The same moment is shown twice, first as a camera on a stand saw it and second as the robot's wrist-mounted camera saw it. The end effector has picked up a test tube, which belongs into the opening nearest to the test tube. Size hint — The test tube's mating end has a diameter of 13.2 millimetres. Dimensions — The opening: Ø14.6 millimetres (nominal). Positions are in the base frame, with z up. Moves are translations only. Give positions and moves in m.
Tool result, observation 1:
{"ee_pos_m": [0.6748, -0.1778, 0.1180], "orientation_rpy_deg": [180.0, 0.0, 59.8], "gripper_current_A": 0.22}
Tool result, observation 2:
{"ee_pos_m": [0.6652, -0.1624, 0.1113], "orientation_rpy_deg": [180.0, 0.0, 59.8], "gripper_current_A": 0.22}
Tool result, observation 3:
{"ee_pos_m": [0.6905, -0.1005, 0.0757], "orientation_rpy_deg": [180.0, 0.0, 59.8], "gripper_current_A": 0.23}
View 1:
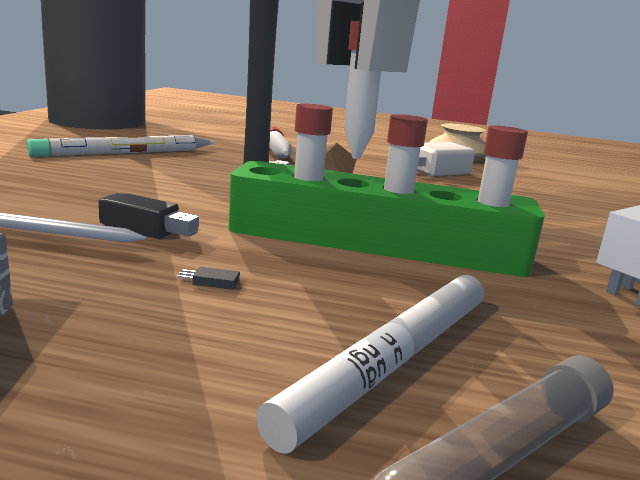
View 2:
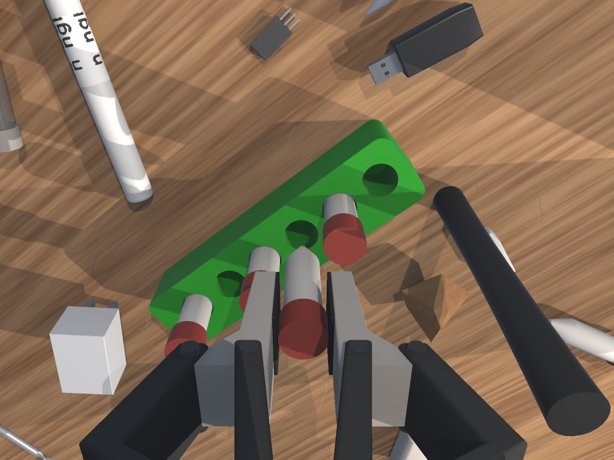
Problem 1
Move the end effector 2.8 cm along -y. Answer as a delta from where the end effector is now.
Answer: [0.0000, -0.0280, 0.0000]

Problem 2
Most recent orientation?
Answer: [180.0, 0.0, 59.8]

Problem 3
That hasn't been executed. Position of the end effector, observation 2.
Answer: [0.6652, -0.1624, 0.1113]
